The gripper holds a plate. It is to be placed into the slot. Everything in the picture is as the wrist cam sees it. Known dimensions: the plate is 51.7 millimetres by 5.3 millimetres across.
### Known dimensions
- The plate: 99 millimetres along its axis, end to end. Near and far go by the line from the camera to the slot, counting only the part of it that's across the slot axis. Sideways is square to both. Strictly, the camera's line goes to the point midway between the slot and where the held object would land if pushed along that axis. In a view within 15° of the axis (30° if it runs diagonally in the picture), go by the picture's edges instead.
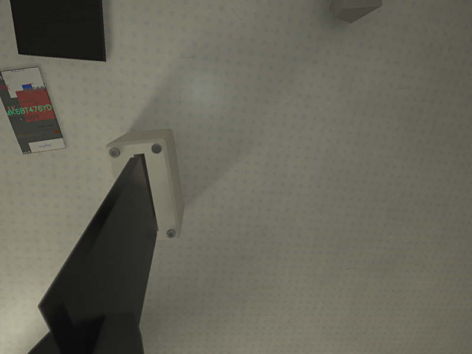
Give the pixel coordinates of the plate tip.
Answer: (144, 198)
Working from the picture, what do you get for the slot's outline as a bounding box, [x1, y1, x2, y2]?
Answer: [133, 153, 158, 232]
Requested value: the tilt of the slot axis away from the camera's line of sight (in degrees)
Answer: 24
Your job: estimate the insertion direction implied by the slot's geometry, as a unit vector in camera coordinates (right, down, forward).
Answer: [-0.12, -0.30, 0.95]
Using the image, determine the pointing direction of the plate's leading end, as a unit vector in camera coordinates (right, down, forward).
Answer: [-0.15, -0.40, 0.91]
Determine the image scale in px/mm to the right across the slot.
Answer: 1.6
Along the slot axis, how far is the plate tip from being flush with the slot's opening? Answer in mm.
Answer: 11 mm
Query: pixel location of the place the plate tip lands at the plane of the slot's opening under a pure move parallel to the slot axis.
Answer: (148, 191)
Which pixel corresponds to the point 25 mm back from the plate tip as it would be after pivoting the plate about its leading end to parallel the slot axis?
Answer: (134, 217)
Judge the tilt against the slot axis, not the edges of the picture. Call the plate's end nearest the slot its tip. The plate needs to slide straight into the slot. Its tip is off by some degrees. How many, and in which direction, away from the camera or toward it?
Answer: 4 degrees, toward the camera.
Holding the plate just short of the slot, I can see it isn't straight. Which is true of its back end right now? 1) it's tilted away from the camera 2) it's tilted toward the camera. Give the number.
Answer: 1
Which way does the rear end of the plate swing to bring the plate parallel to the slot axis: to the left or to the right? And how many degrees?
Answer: 4° left
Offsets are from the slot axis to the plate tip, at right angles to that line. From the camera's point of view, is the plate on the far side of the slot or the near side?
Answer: The near side
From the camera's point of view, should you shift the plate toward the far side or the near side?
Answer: The far side
